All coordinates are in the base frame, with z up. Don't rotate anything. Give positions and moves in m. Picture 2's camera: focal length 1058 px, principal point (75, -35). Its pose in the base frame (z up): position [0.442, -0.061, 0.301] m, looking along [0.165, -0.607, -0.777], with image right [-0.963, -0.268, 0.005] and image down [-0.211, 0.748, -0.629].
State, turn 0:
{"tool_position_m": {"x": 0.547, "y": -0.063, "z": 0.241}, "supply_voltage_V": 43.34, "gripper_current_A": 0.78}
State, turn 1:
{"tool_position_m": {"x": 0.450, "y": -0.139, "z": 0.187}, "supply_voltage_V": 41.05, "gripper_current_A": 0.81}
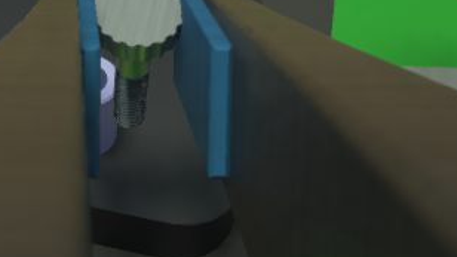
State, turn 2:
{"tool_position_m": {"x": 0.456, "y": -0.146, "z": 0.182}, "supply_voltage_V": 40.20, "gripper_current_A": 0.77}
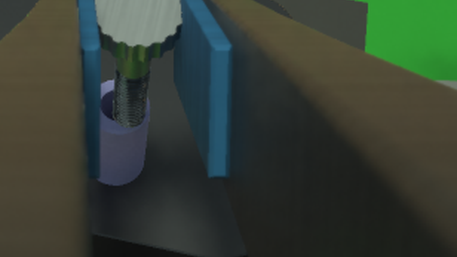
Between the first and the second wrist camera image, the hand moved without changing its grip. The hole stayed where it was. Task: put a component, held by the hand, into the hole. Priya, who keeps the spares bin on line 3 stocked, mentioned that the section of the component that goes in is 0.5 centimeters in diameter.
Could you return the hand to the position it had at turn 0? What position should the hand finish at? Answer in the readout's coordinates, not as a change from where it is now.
{"x": 0.547, "y": -0.063, "z": 0.241}

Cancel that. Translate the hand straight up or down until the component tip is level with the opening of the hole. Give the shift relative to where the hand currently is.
{"x": 0.000, "y": 0.000, "z": -0.004}

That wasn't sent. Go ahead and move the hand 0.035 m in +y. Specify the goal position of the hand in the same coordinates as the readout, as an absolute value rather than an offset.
{"x": 0.456, "y": -0.111, "z": 0.182}
